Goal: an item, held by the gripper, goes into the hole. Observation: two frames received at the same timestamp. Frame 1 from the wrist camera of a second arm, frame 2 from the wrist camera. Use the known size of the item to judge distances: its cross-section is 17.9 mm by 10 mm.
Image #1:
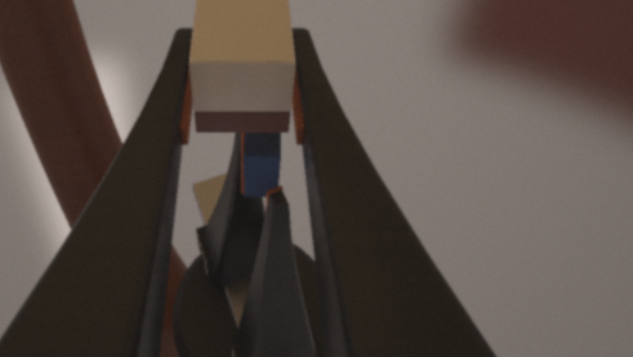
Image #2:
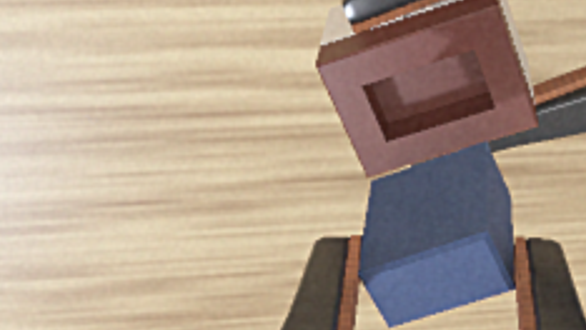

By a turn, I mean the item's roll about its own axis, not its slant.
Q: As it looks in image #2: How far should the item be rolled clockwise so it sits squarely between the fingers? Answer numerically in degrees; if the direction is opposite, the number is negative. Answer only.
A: 24
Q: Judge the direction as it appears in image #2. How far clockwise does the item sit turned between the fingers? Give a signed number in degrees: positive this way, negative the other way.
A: -24
